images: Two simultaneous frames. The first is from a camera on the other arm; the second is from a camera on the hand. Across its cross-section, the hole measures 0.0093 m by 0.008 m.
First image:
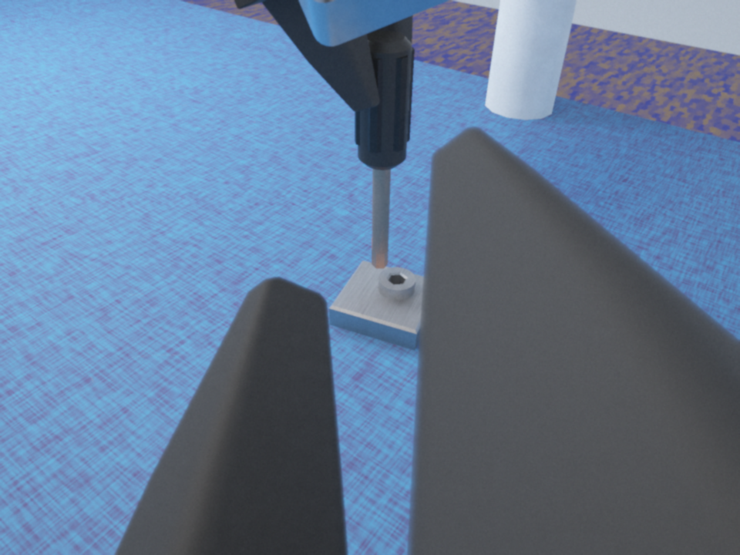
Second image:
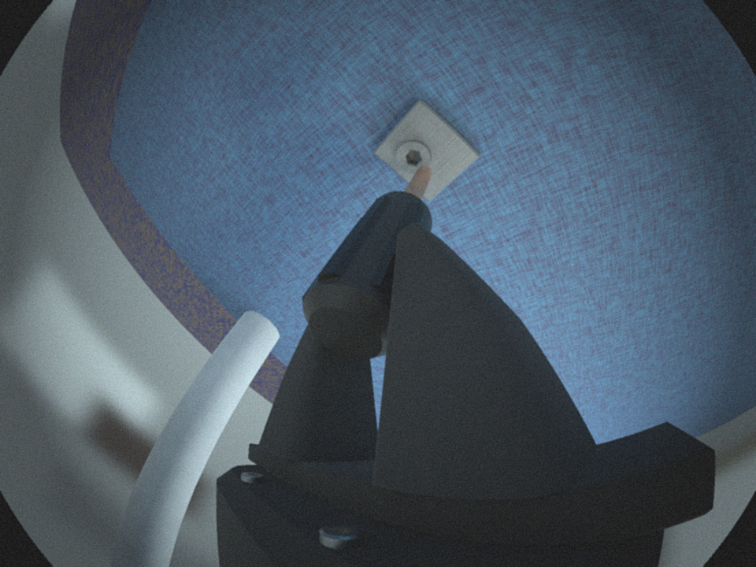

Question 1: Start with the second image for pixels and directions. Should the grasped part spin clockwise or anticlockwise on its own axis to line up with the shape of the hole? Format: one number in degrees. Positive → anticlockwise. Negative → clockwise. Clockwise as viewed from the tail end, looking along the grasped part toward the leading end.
6
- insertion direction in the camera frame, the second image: [0.31, -0.62, 0.72]
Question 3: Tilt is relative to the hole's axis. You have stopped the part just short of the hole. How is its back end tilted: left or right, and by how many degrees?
Right, 2°
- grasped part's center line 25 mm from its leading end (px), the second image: (417, 186)
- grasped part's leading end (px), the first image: (379, 264)
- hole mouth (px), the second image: (412, 158)
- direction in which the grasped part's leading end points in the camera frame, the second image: [0.28, -0.62, 0.73]
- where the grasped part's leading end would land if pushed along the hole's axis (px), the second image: (426, 169)
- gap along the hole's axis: 6.0 mm
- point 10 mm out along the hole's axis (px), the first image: (398, 262)
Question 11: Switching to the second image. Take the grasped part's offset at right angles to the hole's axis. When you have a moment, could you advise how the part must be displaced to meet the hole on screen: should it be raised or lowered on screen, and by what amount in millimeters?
Raised, 5.7 mm
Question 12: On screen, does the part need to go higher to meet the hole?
Yes
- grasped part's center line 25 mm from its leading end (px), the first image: (380, 224)
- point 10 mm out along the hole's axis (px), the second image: (409, 162)
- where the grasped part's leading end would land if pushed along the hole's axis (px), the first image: (379, 274)
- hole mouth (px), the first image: (397, 278)
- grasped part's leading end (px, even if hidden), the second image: (424, 172)
